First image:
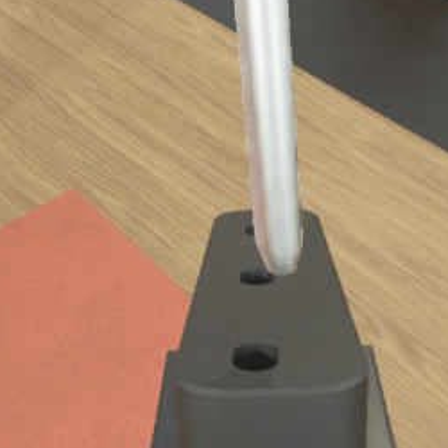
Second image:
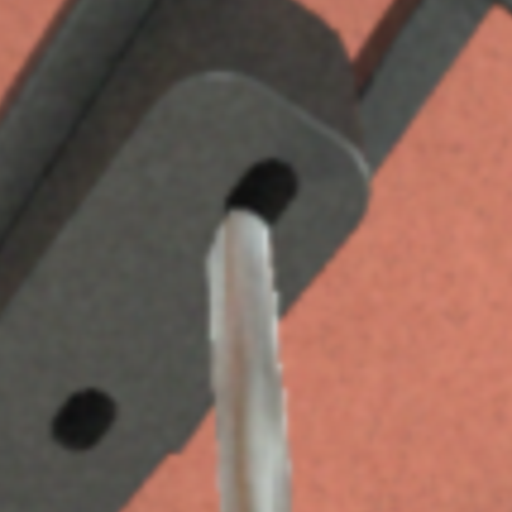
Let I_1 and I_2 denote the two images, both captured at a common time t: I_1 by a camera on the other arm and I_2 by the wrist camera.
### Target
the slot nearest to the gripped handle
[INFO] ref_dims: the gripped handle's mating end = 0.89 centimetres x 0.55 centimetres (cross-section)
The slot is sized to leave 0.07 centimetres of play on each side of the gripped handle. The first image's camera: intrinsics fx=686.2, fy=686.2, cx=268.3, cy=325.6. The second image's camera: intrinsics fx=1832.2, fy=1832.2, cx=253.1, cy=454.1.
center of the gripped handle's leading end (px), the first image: (281, 270)
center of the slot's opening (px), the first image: (255, 356)
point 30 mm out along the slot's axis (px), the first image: (247, 148)
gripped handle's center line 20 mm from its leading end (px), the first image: (269, 121)
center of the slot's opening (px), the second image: (261, 196)
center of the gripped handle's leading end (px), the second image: (236, 230)
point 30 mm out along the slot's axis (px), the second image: (270, 329)
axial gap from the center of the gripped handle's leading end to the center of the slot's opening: 13 mm
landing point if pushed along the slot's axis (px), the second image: (234, 176)
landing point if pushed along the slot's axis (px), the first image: (282, 356)
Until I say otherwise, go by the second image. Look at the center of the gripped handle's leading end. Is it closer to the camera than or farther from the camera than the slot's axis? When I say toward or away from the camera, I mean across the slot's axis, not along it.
closer
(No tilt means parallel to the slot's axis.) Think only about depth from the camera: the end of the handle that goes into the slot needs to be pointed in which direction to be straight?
Away from the camera
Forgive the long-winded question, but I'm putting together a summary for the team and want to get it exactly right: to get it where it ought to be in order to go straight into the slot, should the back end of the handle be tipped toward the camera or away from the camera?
Toward
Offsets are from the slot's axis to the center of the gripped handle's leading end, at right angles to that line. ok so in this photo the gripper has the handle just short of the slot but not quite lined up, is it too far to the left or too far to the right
too far to the left
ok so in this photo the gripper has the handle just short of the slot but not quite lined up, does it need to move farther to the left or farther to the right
farther to the right
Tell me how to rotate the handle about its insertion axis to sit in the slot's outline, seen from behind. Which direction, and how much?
Clockwise, 18 degrees
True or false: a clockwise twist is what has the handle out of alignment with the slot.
False
